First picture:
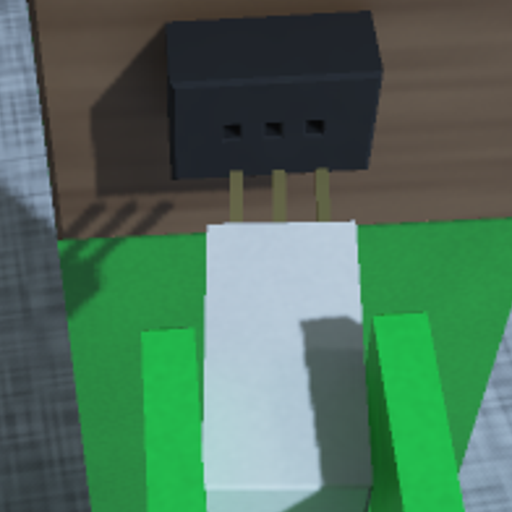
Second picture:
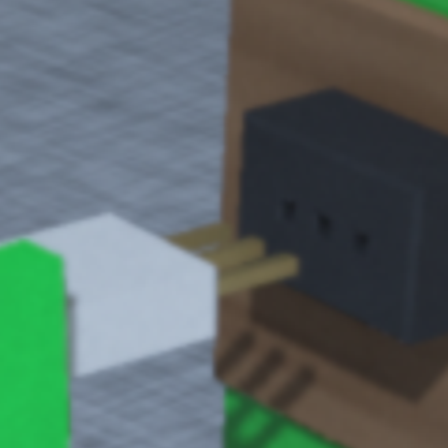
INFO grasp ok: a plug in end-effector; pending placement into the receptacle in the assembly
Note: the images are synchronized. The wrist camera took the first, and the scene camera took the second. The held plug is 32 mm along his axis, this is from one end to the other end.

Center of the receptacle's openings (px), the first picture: (273, 130)
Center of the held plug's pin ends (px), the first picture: (278, 174)
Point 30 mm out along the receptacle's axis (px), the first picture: (308, 410)
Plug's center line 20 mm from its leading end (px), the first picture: (282, 366)
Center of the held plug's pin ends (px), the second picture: (258, 246)
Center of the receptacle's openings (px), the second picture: (321, 228)
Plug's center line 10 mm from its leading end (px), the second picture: (131, 282)
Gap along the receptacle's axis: 5 mm
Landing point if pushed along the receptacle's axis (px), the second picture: (321, 228)
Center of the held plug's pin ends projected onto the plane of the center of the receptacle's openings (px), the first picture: (273, 131)

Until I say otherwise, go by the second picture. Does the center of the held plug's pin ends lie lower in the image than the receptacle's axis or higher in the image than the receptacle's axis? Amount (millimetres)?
0 mm

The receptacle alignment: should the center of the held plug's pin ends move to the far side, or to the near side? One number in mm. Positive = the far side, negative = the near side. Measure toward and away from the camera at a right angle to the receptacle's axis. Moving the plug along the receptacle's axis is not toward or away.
0

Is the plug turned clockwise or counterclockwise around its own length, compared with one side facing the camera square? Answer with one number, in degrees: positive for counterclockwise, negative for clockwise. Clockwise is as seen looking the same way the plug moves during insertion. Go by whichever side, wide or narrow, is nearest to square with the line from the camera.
-26.0

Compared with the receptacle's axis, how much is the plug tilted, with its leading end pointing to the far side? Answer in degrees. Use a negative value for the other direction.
-4.2

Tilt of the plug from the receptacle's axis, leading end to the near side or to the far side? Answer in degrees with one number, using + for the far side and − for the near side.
-4.2
